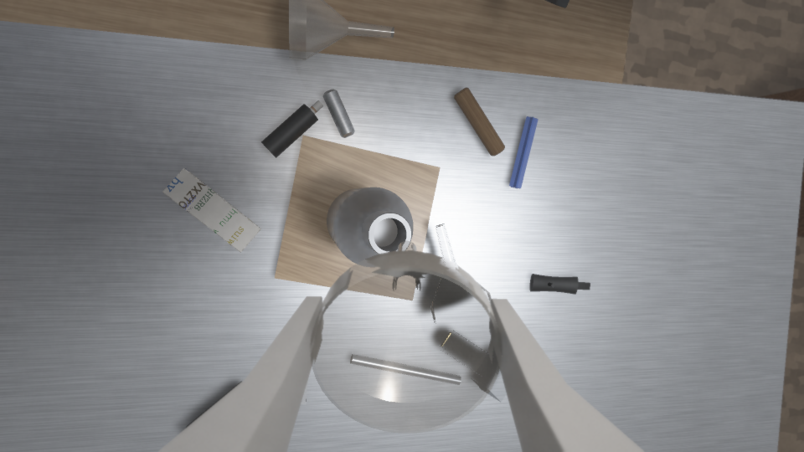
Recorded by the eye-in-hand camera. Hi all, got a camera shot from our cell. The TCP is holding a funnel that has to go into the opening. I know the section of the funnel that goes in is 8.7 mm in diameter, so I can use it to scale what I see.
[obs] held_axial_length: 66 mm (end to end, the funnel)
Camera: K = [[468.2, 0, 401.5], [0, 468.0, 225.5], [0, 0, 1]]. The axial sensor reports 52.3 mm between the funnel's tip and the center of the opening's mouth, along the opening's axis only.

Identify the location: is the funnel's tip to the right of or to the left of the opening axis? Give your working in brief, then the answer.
Leading end at (407, 249), opening at (390, 234)
Gap along the axis ≈ 52.3 mm
Pushed straight in, it lands at (381, 236)
Its miss has a component of 8.5 px to the left
Scale that way ≈ 2.09 px/mm
Offset = 8.5 / 2.09 = 4.1 mm
Answer: left
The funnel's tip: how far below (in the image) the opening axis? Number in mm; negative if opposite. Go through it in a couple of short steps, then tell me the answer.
Leading end at (407, 249), opening at (390, 234)
Gap along the axis ≈ 52.3 mm
Pushed straight in, it lands at (381, 236)
Its miss has a component of 1.4 px toward the bottom of the picture
Scale that way ≈ 2.11 px/mm
Offset = 1.4 / 2.11 = 0.7 mm
Answer: 0.7
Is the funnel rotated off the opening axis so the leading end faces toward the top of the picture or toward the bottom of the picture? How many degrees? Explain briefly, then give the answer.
Leading end at (407, 249)
50 mm back along its center line: (406, 319)
If it were straight, that would be at (451, 272)
The difference has a component of 47.0 px toward the bottom of the picture
At about 3.8 px/mm, that's 47.0 / 3.8 = 12.4 mm
Its rear end leans asin(12.4 / 50) = 14° that way, so its leading end points toward the top of the picture
Answer: up, 14°
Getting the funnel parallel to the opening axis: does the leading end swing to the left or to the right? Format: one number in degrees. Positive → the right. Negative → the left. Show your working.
Leading end at (407, 249)
50 mm back along its center line: (406, 319)
If it were straight, that would be at (451, 272)
The difference has a component of 41.8 px to the left
At about 3.72 px/mm, that's 41.8 / 3.72 = 11.2 mm
Its rear end leans asin(11.2 / 50) = 13° that way, so its leading end points to the right
Answer: -13
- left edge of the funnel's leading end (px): (397, 249)
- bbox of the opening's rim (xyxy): [373, 218, 406, 251]
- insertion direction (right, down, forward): [-0.22, -0.07, 0.97]
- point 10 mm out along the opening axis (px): (394, 236)
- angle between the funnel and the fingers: 0°
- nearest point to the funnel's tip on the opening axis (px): (418, 247)
